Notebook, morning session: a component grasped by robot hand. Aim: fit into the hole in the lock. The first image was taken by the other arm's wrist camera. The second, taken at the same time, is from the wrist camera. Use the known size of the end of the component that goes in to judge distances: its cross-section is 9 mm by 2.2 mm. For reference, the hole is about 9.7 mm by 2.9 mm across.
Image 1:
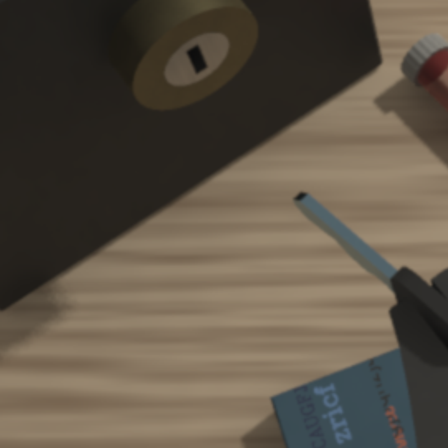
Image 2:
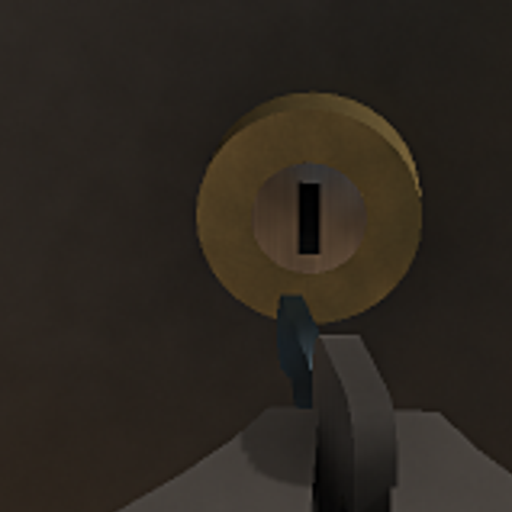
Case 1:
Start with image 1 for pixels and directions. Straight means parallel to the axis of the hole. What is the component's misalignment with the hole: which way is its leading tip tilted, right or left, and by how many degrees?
Left, 10.7 degrees
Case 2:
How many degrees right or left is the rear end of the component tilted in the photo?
10.7° right.
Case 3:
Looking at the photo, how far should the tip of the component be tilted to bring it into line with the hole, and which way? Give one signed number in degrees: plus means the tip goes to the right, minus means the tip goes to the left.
10.7°
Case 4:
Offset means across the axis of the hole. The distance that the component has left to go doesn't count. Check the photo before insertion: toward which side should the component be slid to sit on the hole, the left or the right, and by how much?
The right, 1 mm
